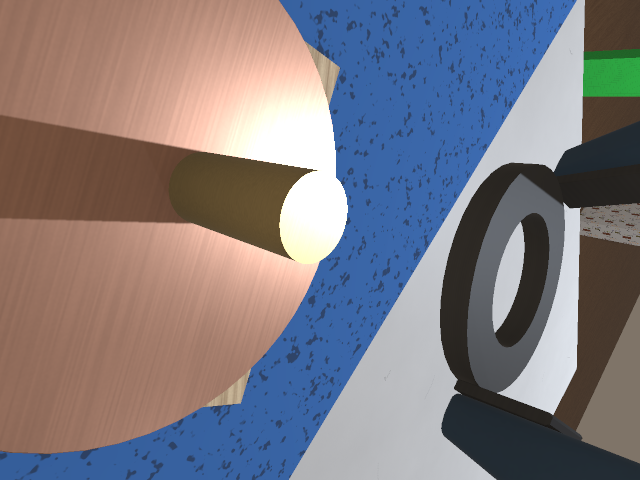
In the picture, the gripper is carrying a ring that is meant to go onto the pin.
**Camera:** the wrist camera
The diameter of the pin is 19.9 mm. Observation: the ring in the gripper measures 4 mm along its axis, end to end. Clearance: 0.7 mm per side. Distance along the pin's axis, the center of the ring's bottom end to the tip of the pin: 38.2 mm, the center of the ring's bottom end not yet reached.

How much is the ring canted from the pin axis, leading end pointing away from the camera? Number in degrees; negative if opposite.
0.6
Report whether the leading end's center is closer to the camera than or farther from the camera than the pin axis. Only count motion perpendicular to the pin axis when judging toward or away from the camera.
farther
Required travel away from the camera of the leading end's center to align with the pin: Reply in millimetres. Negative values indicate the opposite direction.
-4.4
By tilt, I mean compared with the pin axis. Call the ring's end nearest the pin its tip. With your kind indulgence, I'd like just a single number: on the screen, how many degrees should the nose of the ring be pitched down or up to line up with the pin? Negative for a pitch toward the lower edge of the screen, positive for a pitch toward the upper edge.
+2.6°
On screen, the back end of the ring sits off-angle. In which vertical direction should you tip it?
Down
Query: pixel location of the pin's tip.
[315, 218]
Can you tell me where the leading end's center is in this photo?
[497, 274]
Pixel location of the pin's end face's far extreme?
[344, 226]
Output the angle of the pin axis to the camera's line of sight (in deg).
46.5 deg
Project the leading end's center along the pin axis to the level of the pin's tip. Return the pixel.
[327, 228]
